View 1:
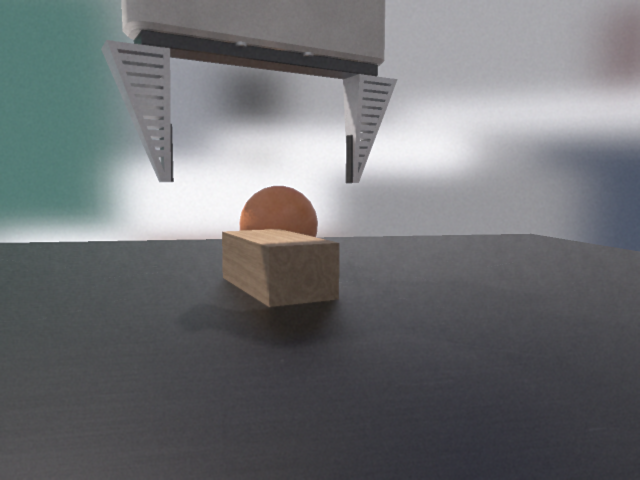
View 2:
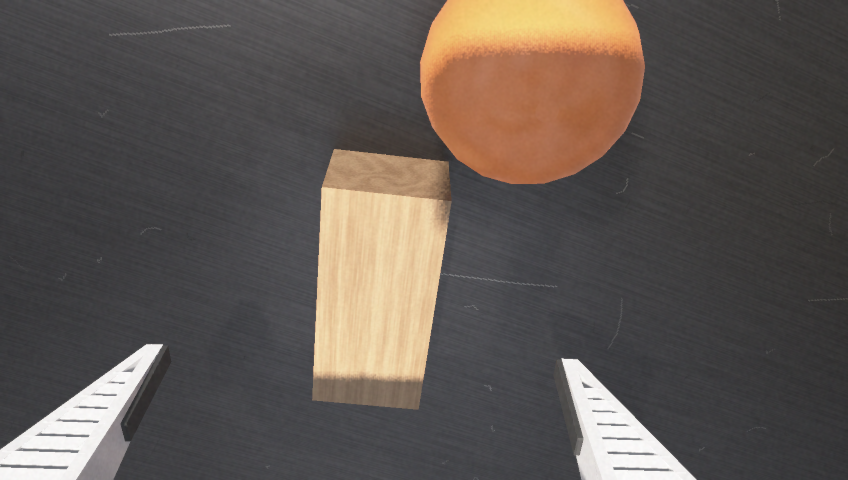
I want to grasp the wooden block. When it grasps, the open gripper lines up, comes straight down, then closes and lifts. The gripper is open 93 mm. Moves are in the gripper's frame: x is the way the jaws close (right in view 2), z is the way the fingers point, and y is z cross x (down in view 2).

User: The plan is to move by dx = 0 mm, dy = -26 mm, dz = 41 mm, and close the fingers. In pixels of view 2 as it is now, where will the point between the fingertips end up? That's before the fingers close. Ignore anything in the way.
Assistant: (375, 188)

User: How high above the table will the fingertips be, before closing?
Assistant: 10 mm

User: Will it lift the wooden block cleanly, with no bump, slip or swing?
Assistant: Yes

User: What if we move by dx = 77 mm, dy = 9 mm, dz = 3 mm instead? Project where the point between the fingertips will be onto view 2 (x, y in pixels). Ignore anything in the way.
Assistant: (666, 387)

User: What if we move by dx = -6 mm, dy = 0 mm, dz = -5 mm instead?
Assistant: (334, 373)
